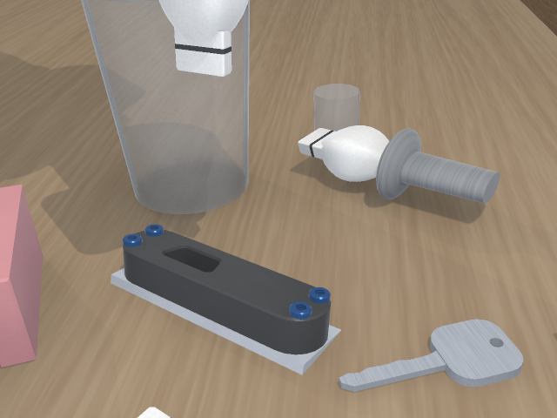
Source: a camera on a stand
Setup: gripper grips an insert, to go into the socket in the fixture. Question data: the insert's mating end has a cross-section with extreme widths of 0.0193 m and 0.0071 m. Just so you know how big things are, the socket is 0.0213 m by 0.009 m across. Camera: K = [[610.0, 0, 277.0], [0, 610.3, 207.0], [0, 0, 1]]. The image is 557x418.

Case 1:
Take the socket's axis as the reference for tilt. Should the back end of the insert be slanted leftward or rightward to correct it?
It should be slanted rightward.
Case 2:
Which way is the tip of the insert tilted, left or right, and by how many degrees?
Right, 2 degrees
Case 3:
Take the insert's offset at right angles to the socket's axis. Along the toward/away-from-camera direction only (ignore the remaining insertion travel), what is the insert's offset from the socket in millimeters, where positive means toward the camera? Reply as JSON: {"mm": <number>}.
{"mm": -5.4}
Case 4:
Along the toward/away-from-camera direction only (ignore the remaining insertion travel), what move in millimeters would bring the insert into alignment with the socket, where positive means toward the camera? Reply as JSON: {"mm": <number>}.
{"mm": 5.4}
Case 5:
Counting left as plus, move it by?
4.7 mm
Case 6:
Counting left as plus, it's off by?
-4.7 mm
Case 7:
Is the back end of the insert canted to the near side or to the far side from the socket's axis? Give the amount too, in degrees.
far side, 1°
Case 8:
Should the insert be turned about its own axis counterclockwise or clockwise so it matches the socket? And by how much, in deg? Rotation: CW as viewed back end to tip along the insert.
clockwise, 1°
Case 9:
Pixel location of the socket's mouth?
(193, 257)
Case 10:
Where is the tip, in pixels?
(206, 71)
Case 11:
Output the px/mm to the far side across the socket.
1.4
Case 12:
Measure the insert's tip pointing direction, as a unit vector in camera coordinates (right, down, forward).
[-0.01, 0.92, 0.39]
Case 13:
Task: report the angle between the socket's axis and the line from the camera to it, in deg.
62°
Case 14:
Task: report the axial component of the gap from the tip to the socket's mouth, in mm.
62.5 mm
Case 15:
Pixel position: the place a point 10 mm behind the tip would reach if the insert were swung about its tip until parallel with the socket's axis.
(206, 38)
